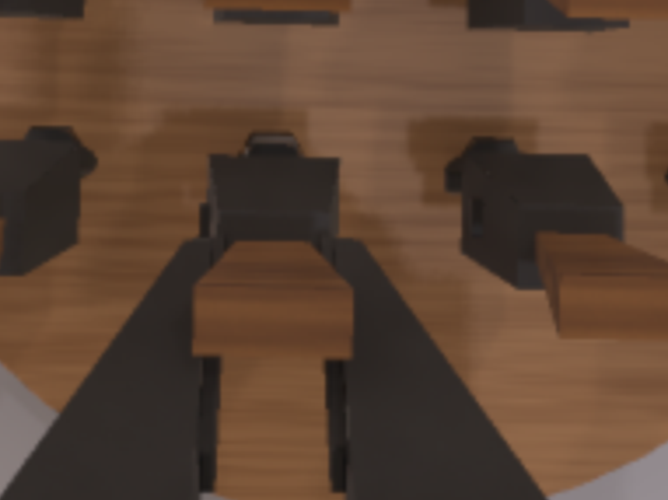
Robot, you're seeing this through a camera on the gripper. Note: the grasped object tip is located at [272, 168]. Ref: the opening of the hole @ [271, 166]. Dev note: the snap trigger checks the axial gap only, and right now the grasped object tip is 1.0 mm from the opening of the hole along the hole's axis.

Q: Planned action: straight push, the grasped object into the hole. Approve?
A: Yes. It's lined up and straight, so push it straight in.
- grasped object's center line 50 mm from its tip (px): [272, 223]
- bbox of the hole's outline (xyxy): [233, 131, 309, 202]
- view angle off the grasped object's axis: 9°
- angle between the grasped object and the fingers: 26°
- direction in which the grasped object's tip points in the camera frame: [0.00, 0.00, 1.00]
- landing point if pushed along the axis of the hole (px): [272, 167]
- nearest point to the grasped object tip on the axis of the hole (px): [271, 167]
